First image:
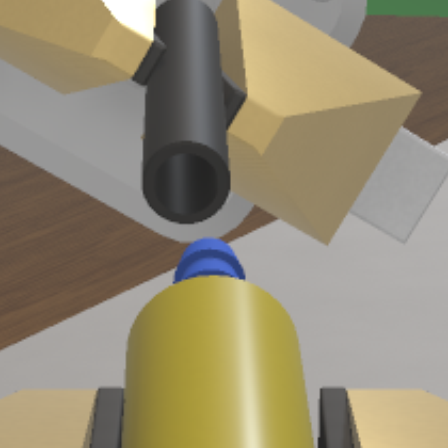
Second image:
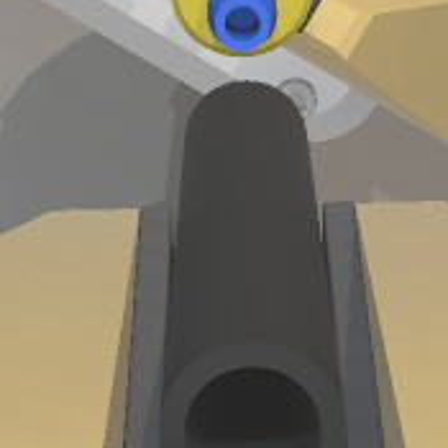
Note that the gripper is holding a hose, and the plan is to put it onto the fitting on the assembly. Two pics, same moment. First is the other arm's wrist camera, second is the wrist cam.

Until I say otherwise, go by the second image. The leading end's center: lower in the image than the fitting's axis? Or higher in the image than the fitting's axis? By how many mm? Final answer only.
3.0 mm lower
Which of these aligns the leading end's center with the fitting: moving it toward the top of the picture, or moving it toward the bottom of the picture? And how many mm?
3.0 mm up
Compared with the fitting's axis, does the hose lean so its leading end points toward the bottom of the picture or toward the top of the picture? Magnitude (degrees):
0.0 degrees
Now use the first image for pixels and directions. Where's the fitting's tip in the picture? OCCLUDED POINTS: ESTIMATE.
(208, 263)
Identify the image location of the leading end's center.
(186, 184)
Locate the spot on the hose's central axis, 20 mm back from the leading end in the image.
(184, 111)
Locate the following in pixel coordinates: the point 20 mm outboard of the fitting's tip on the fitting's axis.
(204, 170)
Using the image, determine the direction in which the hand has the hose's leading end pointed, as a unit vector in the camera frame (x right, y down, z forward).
[0.03, 0.42, -0.91]
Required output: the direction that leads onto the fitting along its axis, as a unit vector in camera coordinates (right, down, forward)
[0.03, 0.42, -0.91]
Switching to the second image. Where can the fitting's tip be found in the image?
(242, 24)
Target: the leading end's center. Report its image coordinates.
(245, 139)
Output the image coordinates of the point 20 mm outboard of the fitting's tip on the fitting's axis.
(244, 84)
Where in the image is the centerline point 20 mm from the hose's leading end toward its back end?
(248, 230)
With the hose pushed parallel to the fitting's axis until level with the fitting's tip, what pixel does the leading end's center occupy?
(243, 62)
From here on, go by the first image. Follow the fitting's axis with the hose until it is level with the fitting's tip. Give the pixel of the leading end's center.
(188, 292)
